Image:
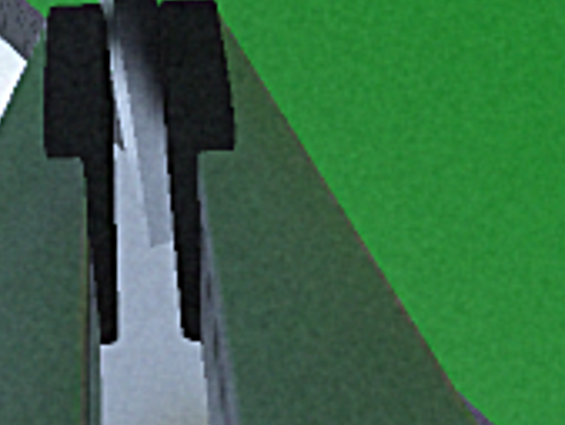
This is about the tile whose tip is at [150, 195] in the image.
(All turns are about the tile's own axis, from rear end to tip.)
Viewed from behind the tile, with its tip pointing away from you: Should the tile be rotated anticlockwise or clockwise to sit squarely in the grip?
clockwise
